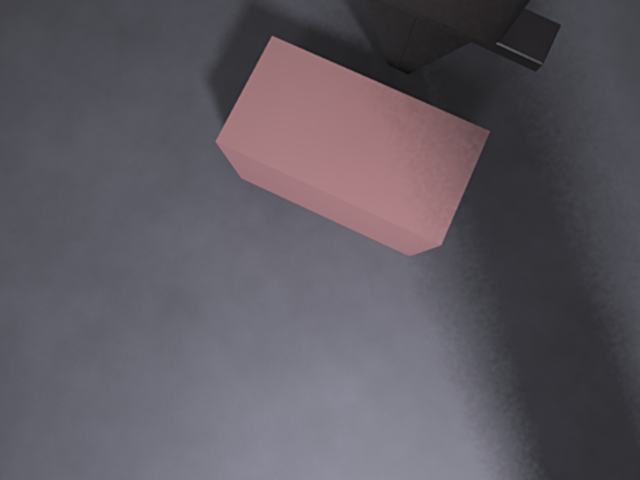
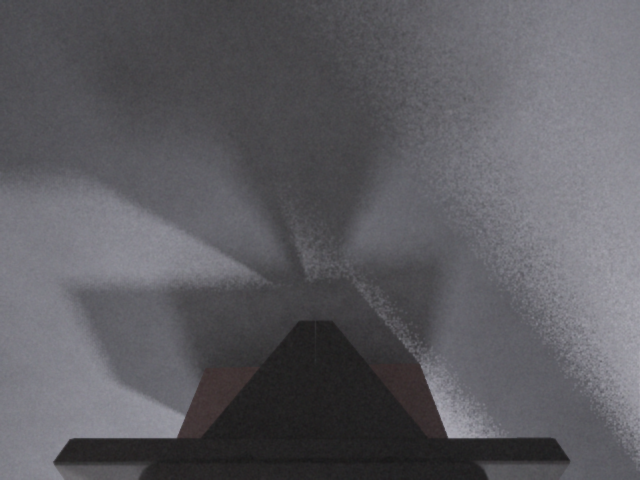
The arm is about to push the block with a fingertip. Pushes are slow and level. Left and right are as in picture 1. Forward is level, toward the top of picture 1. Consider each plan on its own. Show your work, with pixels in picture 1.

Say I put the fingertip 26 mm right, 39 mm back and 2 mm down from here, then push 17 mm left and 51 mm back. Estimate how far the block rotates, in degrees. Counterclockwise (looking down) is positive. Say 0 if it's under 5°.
Center of mass: (348, 158)
Path: (443, 128) to (417, 210)
Looking along the push, its line passes 48 mm left of the center of mass.
Pushing on the left turns it clockwise.
Answer: -33

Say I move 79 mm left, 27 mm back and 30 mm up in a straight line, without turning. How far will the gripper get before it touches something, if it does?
Path of the gripper's tip: (399, 66) to (262, 78)
Height above the table: 15 mm to 45 mm
After 58 mm, a finger hits the block at (343, 67).
Answer: About 58 mm

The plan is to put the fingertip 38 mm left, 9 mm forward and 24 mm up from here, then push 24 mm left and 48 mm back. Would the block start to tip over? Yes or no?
Center of mass: (348, 158)
Path: (339, 23) to (295, 105)
The push is 39 mm up, and the edge of the base is 35 mm past the center of mass.
Tipping takes table friction over about 0.9, and most tables have less.
Answer: No
